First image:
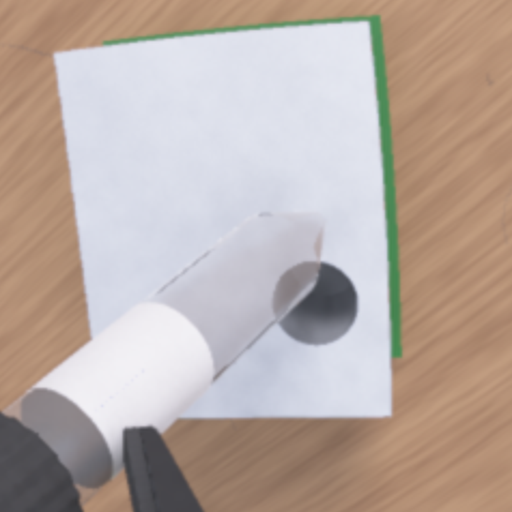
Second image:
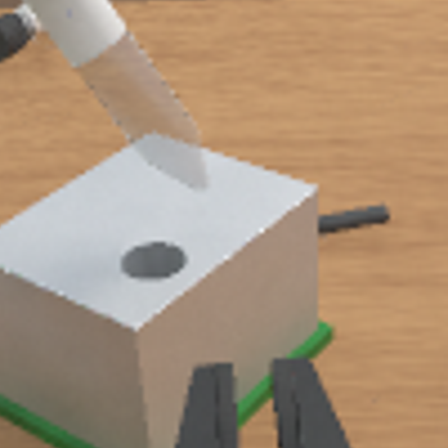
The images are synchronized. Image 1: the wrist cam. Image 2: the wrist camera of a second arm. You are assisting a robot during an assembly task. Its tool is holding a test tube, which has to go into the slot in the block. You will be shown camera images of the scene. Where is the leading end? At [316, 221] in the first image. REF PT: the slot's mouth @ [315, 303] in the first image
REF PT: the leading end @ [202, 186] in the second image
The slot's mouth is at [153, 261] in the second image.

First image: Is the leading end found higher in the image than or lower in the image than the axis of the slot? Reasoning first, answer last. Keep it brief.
Leading end at [316, 221], slot at [315, 303]
Gap along the axis ≈ 12.8 mm
Pushed straight in, it lands at [320, 209]
Its miss has a component of 94.1 px toward the top of the picture
Scale that way ≈ 5.29 px/mm
Offset = 94.1 / 5.29 = 17.8 mm
Answer: Higher

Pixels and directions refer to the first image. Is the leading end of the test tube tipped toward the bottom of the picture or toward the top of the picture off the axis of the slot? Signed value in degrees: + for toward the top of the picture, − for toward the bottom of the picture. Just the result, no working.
18

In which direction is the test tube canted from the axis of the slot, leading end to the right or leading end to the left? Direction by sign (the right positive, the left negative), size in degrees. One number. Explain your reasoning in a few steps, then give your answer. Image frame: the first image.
Leading end at [316, 221]
50 mm back along its center line: [139, 375]
If it were straight, that would be at [294, 290]
The difference has a component of 157.2 px to the left
At about 7.81 px/mm, that's 157.2 / 7.81 = 20.1 mm
Its tail end leans asin(20.1 / 50) = 24° that way, so its leading end points to the right
Answer: 24
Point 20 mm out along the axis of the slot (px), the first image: [308, 333]
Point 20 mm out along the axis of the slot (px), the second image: [146, 190]
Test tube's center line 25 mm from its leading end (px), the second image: [144, 107]
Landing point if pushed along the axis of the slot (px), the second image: [205, 230]

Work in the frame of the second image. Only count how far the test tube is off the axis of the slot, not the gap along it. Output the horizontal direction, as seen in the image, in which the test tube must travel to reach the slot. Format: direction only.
left

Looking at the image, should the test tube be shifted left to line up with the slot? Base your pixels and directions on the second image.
Yes
